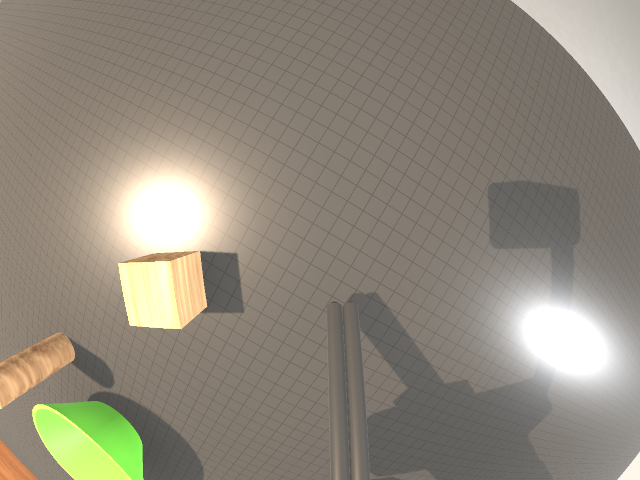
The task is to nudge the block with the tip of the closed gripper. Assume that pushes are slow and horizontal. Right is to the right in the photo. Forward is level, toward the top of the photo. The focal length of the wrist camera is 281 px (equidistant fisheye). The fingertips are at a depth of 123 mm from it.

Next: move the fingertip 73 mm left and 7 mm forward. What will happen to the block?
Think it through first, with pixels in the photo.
The push goes from [341, 305] to [186, 287].
In the photo, it goes mostly left.
The center of mass is at [164, 287].
The push's line passes through the center of mass.
Pushing left, through the center of mass, slides it with almost no turn.
Answer: It slides along with almost no turn.

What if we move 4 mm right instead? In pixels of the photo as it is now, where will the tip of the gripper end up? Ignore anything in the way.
[350, 305]

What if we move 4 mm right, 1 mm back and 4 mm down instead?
[349, 305]
